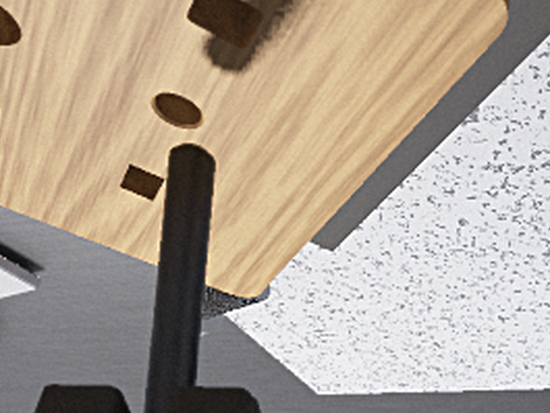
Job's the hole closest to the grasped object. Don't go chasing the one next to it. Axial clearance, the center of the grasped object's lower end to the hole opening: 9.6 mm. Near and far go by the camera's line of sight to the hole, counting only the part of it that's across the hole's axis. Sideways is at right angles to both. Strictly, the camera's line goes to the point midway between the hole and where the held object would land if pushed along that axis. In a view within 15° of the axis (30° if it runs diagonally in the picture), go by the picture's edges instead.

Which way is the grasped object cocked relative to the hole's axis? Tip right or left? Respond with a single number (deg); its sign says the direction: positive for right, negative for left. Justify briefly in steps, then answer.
Tip at [193, 152]
30 mm back along its center line: [174, 355]
If it were straight, that would be at [152, 350]
The difference has a component of 22.8 px right
At about 7.98 px/mm, that's 22.8 / 7.98 = 2.9 mm
Its rear end leans asin(2.9 / 30) = 6° that way, so its tip points left
So: -6

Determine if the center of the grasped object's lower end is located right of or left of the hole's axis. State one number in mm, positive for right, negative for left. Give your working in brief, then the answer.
Tip at [193, 152], hole at [177, 111]
Gap along the axis ≈ 9.6 mm
Pushed straight in, it lands at [205, 93]
Its miss has a component of 23.9 px right
Scale that way ≈ 7.6 px/mm
Offset = 23.9 / 7.6 = 3.1 mm
So: 3.1

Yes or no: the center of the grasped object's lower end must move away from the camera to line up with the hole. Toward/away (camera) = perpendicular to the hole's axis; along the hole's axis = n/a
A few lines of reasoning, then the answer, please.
Tip at [193, 152], hole at [177, 111]
Gap along the axis ≈ 9.6 mm
Pushed straight in, it lands at [205, 93]
Its miss has a component of 27.5 px toward the camera
Scale that way ≈ 4.25 px/mm
Offset = 27.5 / 4.25 = 6.5 mm
So: Yes
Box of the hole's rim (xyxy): [153, 94, 201, 127]
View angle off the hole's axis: 56°
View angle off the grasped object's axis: 58°
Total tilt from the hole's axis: 5°
